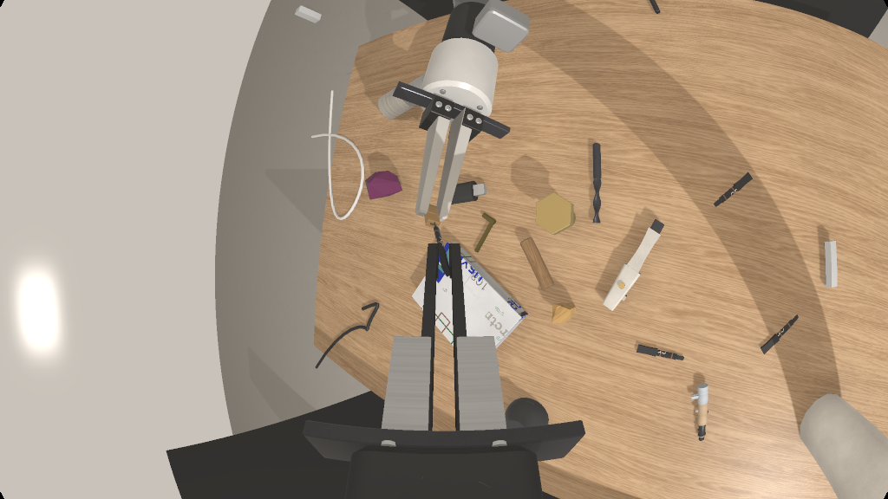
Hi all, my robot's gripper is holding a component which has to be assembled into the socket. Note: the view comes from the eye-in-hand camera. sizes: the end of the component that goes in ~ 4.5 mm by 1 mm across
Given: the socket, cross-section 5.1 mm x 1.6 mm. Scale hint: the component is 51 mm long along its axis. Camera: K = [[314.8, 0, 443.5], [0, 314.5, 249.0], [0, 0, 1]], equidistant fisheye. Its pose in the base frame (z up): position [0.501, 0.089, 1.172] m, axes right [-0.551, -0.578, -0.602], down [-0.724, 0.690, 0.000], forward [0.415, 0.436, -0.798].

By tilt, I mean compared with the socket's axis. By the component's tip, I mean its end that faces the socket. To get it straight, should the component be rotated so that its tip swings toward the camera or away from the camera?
Toward the camera
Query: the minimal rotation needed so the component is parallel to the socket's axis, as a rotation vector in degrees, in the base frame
[-2, -1, -2]
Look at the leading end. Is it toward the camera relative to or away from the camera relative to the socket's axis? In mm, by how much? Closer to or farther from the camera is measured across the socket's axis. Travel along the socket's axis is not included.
Toward, 1 mm
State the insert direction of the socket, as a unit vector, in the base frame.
[0.85, -0.02, -0.53]
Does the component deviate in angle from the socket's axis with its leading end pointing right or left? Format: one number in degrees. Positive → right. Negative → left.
-1
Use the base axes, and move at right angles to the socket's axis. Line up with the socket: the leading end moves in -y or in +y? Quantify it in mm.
+y, 2 mm
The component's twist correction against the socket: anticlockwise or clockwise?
The twist correction is anticlockwise.
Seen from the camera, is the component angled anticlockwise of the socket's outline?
No
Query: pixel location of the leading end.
(435, 223)
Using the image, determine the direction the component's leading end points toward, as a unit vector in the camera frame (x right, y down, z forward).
[-0.15, -0.59, 0.79]
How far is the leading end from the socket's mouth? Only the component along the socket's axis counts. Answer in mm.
1 mm
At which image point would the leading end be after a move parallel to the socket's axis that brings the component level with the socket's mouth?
(434, 222)
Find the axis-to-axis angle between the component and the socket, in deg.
3°
